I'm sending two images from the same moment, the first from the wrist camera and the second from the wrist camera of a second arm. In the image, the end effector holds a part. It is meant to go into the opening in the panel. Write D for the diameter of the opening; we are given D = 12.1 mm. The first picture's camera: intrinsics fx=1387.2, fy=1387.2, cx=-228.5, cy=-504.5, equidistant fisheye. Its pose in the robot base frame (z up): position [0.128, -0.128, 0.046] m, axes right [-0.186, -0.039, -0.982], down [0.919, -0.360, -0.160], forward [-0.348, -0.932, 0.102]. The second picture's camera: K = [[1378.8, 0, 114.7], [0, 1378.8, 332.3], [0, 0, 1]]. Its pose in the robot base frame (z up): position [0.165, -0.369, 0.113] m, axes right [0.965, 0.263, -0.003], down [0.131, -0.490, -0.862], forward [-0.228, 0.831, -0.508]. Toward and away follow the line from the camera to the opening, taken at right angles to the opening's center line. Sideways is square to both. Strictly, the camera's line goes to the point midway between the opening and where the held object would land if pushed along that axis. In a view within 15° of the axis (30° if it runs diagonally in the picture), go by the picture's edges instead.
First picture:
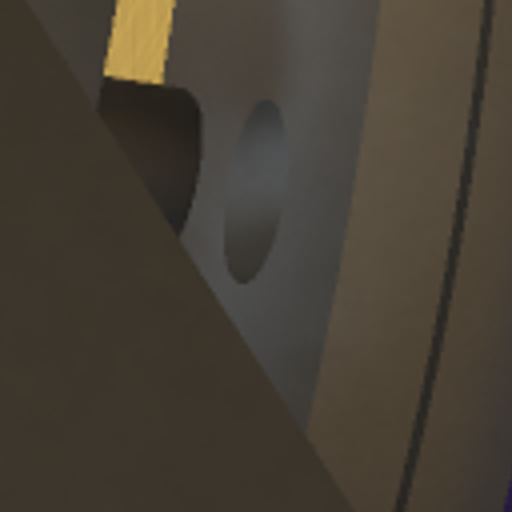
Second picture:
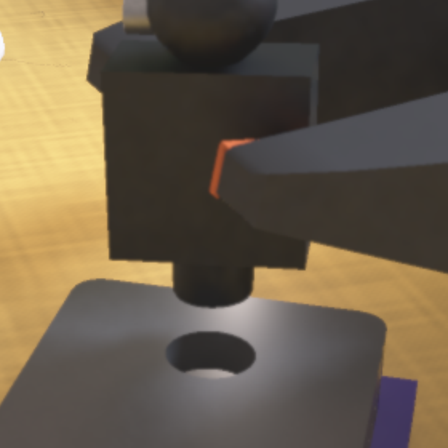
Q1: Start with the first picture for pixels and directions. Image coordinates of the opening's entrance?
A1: (253, 191)
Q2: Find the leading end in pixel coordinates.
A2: (171, 177)
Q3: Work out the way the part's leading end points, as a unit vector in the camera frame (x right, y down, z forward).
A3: [0.97, 0.21, -0.09]
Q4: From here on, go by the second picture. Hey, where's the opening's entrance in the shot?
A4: (210, 353)
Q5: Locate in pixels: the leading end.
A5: (213, 290)
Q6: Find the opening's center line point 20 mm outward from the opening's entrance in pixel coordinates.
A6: (215, 217)
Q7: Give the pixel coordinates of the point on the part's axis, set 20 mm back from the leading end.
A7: (212, 149)
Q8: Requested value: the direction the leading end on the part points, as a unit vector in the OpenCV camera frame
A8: [0.04, 0.88, 0.47]
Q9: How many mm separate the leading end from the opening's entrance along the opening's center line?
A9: 6.8 mm
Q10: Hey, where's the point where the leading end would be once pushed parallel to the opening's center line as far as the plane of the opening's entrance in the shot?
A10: (211, 334)
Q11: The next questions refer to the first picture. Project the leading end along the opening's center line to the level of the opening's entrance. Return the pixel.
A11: (280, 186)
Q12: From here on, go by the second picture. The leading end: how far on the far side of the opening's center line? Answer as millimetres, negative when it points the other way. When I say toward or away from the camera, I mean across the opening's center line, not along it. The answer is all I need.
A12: 5.0
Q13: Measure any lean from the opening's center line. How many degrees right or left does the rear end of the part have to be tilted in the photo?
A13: 2° right.
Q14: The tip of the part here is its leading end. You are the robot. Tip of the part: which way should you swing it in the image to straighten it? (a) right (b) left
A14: b
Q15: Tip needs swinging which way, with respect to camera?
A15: Away from the camera.
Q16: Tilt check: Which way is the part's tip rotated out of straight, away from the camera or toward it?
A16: The tip is rotated 2° toward the camera.
